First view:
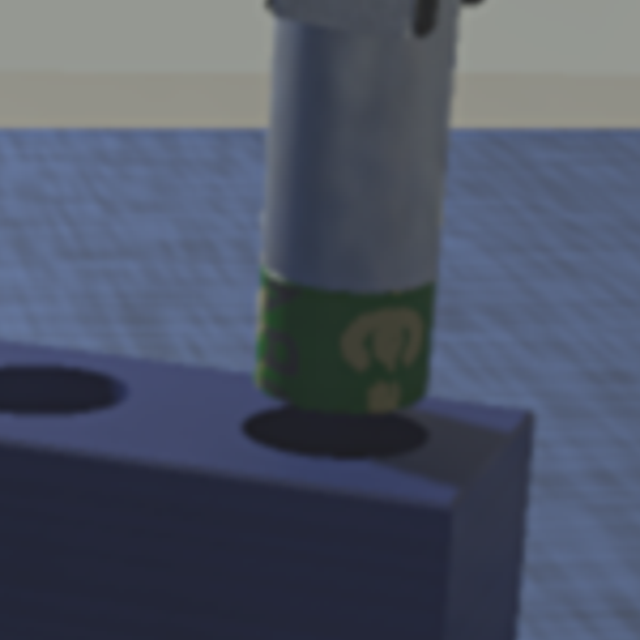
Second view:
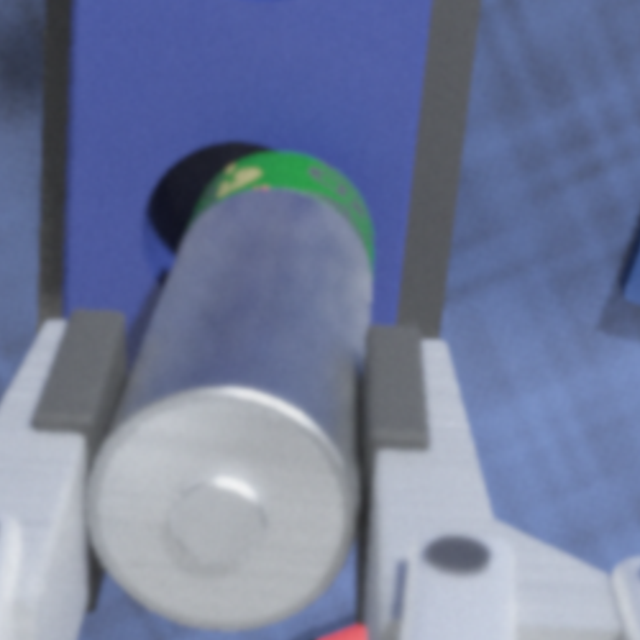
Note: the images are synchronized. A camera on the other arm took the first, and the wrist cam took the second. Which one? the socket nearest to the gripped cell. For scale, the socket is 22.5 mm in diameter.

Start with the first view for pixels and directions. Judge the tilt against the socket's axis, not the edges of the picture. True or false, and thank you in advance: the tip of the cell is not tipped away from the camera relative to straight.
False
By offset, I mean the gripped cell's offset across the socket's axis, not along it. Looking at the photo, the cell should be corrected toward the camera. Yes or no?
Yes
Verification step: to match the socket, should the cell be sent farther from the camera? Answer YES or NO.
NO
